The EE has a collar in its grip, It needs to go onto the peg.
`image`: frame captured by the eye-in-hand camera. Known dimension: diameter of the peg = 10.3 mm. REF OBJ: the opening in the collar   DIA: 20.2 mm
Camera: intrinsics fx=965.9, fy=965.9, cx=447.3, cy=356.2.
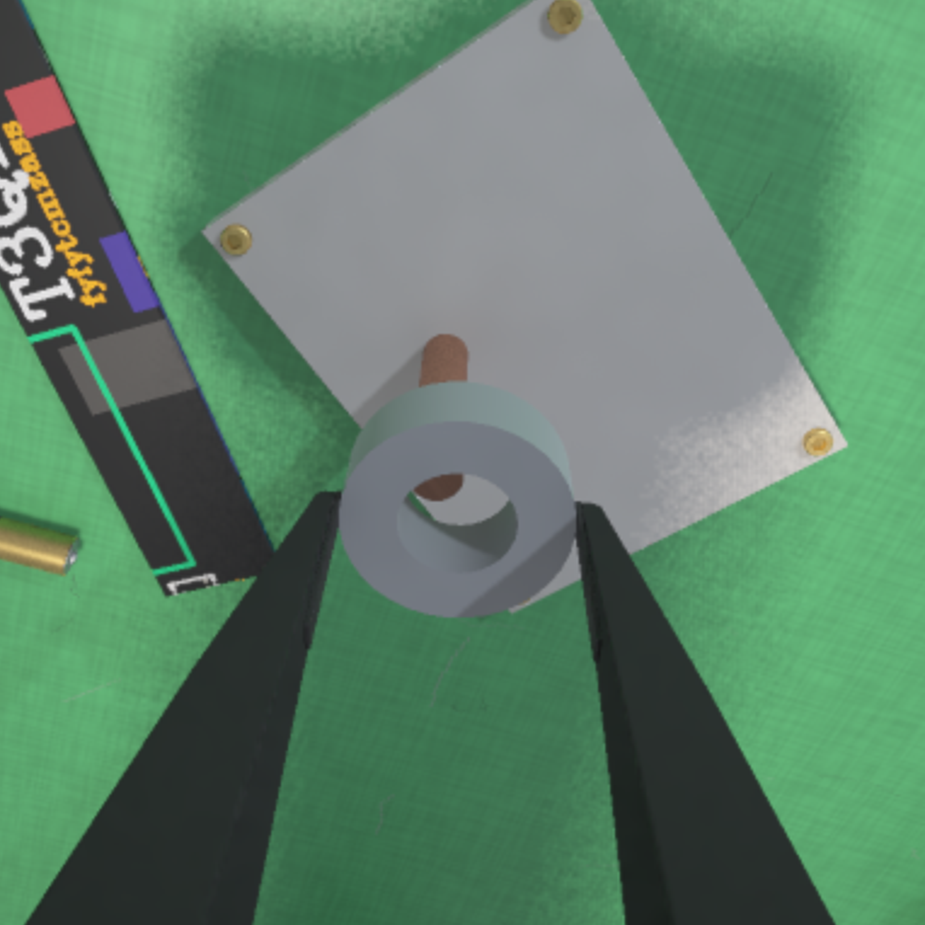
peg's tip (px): (435, 477)
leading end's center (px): (458, 478)
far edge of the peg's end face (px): (433, 501)
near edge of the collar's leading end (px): (465, 381)
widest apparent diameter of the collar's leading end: 220 px
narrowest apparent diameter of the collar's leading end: 185 px
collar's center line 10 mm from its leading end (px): (457, 510)
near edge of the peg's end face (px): (436, 452)
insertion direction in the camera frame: [0.03, -0.44, 0.90]
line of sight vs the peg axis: 33°
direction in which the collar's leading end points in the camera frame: [0.03, -0.44, 0.90]
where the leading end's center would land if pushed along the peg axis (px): (458, 477)
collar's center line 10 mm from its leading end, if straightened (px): (457, 510)
